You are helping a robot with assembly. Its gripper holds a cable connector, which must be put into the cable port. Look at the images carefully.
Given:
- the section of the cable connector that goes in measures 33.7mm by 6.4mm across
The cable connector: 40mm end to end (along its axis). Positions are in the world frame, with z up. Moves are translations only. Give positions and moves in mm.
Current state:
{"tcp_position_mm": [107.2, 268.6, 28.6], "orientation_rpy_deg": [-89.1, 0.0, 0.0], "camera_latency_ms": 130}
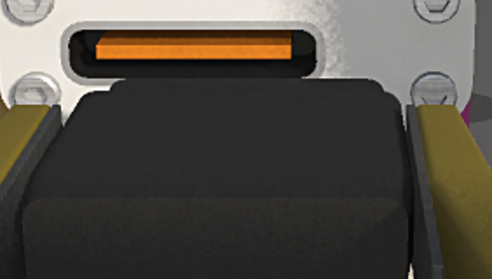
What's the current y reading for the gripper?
268.6
